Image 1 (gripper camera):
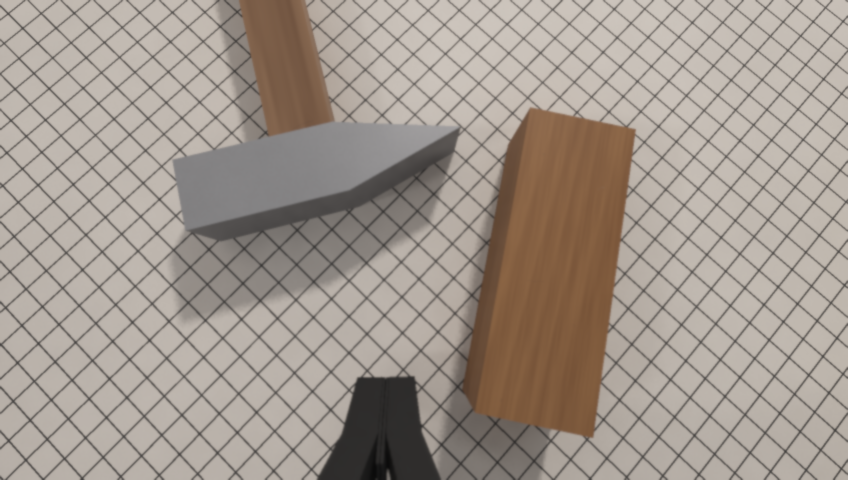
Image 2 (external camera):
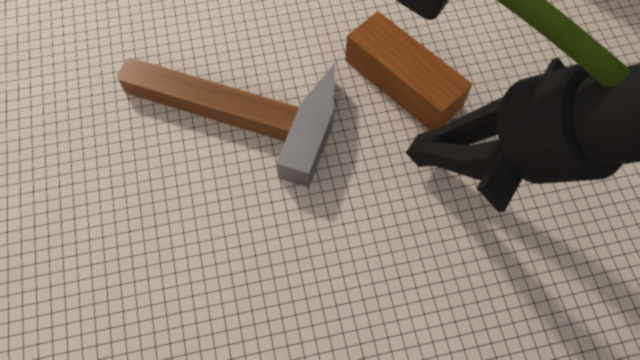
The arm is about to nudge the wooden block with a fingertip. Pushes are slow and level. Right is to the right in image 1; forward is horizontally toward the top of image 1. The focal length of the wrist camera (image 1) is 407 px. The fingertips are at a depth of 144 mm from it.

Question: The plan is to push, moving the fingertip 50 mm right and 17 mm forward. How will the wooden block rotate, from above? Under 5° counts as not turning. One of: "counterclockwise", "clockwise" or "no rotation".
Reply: counterclockwise

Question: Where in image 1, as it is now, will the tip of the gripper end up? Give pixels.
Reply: (525, 343)
